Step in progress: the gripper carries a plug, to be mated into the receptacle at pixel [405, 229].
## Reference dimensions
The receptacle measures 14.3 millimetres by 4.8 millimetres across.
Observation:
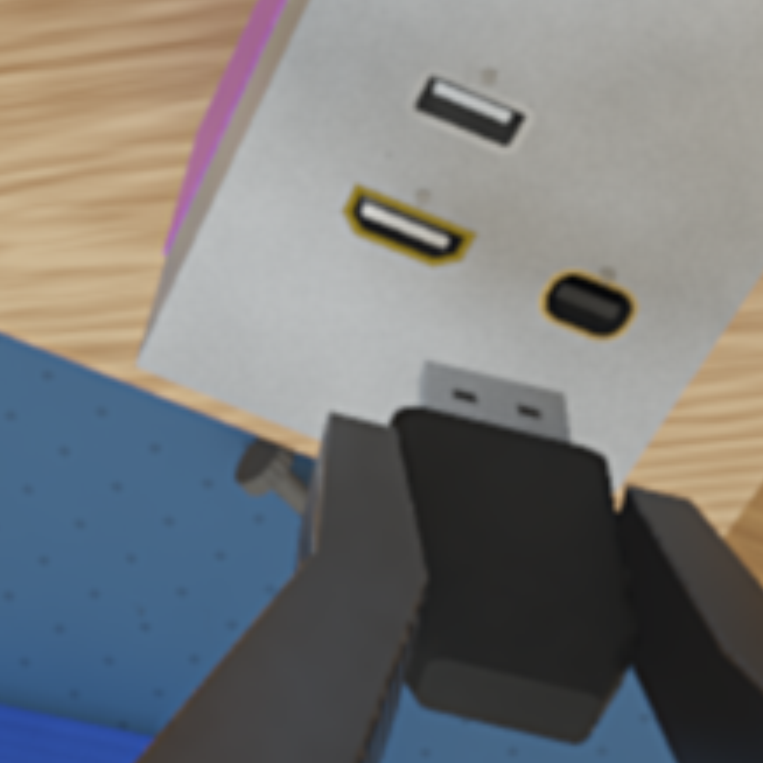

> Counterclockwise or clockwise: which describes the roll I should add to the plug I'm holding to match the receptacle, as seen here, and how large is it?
Clockwise, 10.2°.
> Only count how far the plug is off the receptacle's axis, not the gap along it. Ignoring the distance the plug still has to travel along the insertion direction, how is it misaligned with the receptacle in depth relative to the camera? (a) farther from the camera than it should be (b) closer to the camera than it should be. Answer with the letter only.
b
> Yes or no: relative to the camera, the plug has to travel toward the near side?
No
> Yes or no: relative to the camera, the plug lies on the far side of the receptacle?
No
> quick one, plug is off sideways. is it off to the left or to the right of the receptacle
to the right
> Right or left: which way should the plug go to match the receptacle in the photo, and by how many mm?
Left, 9 mm
